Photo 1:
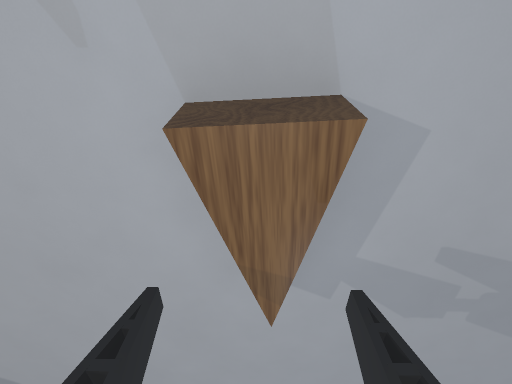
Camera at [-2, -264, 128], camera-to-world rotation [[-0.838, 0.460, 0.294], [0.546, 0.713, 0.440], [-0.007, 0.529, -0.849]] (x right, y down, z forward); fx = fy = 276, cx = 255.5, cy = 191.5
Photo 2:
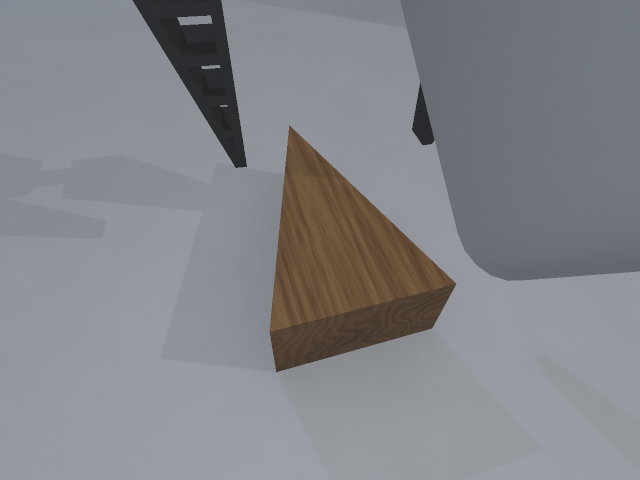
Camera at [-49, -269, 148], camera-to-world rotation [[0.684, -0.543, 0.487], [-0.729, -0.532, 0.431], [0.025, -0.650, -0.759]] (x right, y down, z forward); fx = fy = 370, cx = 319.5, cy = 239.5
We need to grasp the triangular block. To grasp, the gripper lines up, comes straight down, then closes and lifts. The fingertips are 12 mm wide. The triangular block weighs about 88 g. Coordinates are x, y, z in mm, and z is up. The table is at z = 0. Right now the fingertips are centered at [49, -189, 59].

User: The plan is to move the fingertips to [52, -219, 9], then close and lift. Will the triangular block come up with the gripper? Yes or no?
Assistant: No

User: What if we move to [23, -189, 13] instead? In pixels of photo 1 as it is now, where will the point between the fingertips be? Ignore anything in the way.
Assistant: [300, 200]

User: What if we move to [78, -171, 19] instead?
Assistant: [230, 273]

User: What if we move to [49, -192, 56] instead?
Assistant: [250, 286]

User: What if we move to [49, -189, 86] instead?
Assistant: [253, 375]

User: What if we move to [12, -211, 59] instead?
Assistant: [315, 217]
